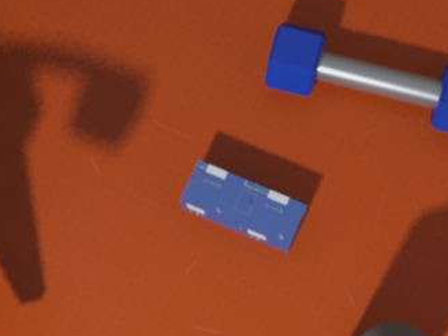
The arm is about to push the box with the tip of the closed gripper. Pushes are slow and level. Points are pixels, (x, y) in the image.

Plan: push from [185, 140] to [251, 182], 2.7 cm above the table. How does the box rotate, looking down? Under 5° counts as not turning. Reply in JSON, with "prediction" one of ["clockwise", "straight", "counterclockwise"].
{"prediction": "straight"}
